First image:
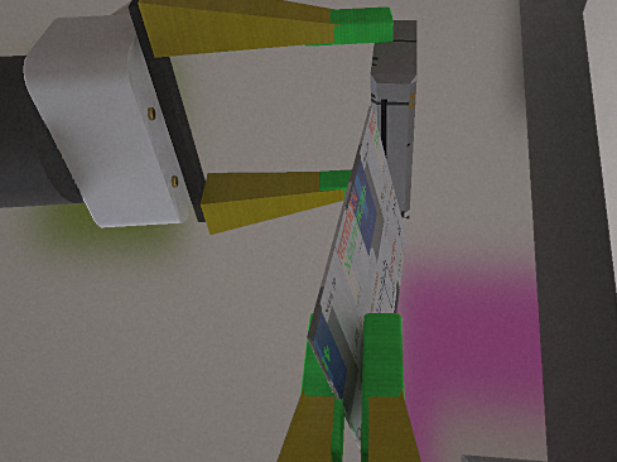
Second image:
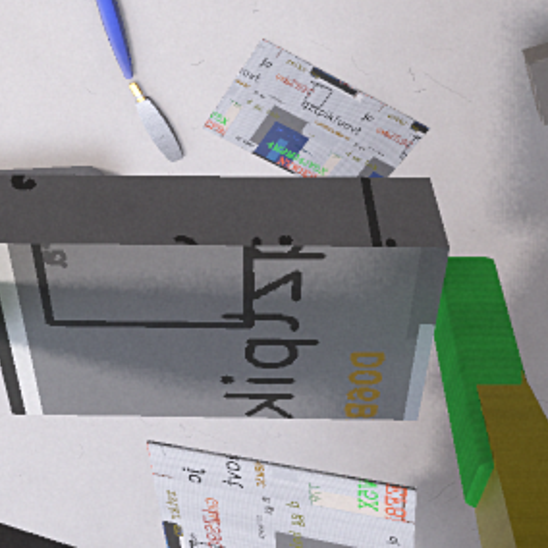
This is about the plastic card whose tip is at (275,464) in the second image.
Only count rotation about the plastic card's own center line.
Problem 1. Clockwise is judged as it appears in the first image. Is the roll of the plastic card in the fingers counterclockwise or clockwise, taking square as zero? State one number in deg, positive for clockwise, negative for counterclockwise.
-13
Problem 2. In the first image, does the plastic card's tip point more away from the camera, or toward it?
away
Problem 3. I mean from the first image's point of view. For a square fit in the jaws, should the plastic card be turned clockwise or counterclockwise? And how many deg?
13° clockwise
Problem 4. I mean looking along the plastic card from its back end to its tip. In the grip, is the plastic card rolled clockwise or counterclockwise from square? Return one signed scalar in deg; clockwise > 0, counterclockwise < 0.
-13
